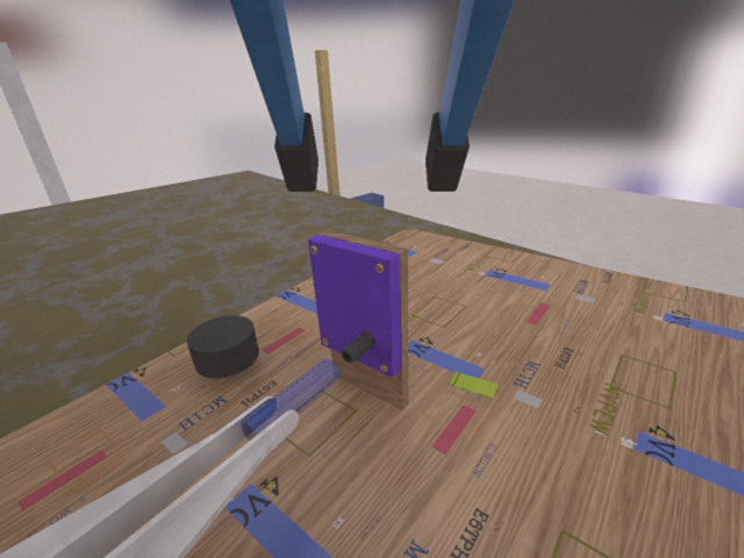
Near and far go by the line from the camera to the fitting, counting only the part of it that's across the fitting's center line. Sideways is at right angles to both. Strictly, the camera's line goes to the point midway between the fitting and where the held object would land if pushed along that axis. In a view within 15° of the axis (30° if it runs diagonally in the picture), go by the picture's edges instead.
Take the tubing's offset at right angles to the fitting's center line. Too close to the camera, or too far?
Too far.

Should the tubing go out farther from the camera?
No

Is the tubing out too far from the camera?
Yes
